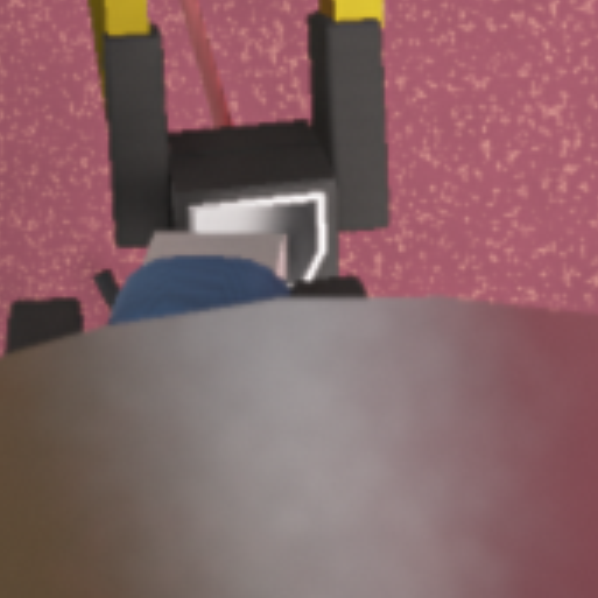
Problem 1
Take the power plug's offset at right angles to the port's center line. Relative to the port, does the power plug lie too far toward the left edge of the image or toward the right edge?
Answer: It lies too far toward the left edge.
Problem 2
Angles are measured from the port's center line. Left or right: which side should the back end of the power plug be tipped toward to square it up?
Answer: Right
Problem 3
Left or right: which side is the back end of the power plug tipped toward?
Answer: Left
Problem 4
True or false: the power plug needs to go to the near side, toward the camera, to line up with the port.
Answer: False
